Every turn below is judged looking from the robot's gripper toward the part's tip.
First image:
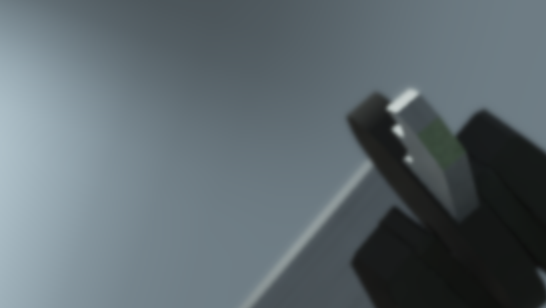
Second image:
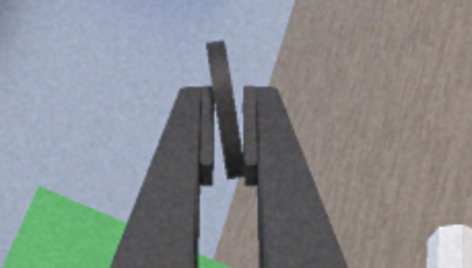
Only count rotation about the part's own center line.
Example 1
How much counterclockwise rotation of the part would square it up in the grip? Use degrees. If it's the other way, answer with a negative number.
-9

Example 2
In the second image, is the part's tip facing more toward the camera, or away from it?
Away

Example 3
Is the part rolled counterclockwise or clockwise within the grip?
Counterclockwise
